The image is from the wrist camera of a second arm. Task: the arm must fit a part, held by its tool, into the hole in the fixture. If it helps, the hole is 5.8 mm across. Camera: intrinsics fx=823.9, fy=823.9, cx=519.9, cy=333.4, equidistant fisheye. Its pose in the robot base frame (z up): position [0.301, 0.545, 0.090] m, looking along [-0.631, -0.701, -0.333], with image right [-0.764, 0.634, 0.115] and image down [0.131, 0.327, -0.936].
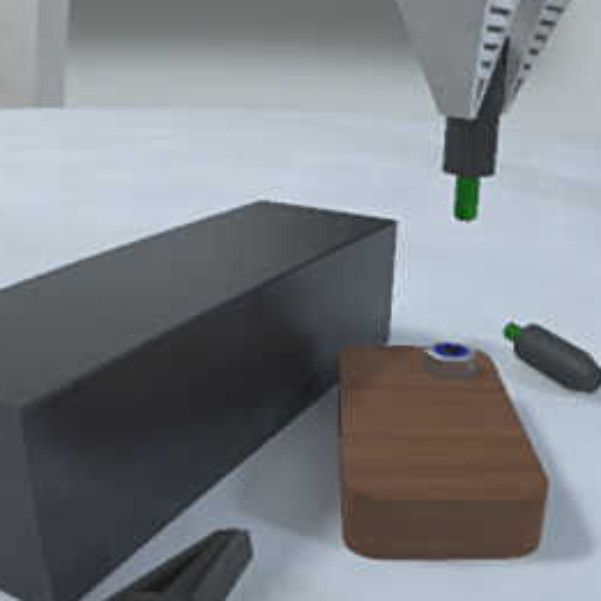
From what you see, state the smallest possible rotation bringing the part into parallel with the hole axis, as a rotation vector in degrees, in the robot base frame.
[0, -2, 0]
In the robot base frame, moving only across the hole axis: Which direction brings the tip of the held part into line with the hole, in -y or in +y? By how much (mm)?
-y, 1.3 mm
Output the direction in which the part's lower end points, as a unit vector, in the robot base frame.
[-0.04, -0.01, -1.00]
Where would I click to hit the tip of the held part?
(465, 219)
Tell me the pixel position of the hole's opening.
(451, 350)
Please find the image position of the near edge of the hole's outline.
(450, 354)
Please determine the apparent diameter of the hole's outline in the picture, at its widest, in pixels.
24 px
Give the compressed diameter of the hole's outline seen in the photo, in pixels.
9 px
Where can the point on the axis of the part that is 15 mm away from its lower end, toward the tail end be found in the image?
(469, 154)
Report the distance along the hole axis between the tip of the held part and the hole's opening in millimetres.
32.4 mm
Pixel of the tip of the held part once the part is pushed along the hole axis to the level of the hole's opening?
(452, 352)
